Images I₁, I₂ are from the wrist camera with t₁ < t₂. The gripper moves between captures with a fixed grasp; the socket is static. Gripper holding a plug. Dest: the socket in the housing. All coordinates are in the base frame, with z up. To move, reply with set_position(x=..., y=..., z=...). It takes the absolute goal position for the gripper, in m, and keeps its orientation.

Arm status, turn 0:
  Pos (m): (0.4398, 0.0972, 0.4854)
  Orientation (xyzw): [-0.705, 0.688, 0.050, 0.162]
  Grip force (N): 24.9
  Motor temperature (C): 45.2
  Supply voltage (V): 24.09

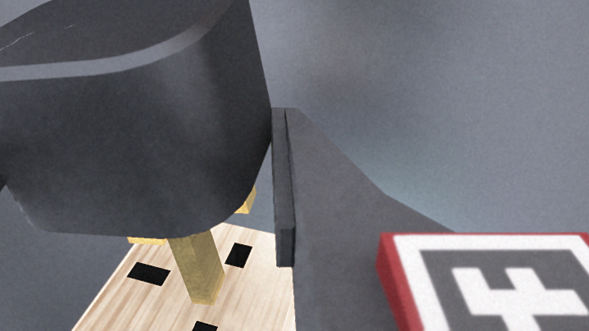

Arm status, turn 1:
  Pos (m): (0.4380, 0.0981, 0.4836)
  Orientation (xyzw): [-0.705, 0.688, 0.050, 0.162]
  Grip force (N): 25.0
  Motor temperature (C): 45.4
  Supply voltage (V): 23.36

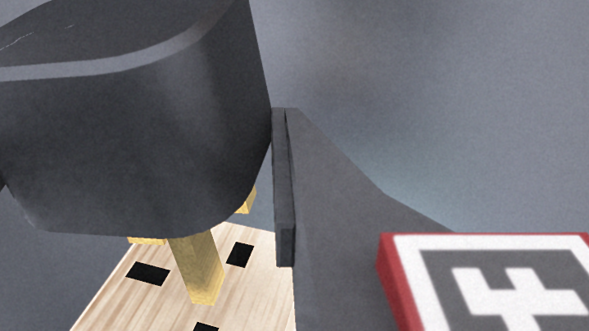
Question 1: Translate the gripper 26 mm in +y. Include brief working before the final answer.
Now at (0.4380, 0.0981, 0.4836)
Move by (0.0000, 0.0260, 0.0000)
x: 0.4380 + 0.0000 = 0.4380
y: 0.0981 + 0.0260 = 0.1241
z: 0.4836 + 0.0000 = 0.4836
Answer: set_position(x=0.4380, y=0.1241, z=0.4836)
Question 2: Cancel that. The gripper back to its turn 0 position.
set_position(x=0.4398, y=0.0972, z=0.4854)
